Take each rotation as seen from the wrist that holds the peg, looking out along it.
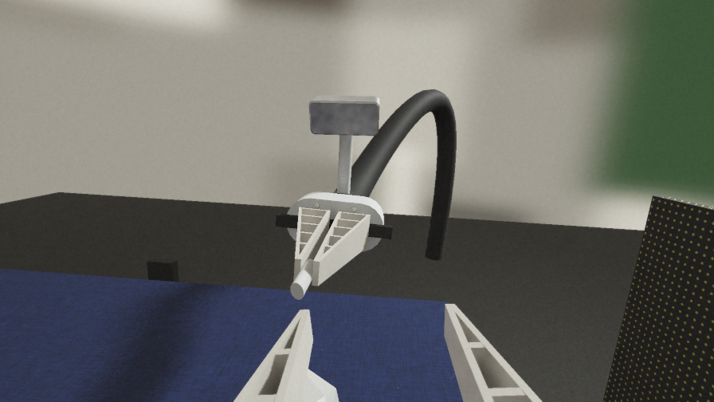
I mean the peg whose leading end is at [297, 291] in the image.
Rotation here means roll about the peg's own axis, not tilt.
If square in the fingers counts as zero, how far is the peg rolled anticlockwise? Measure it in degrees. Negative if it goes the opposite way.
-23

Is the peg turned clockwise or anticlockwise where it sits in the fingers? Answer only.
Clockwise
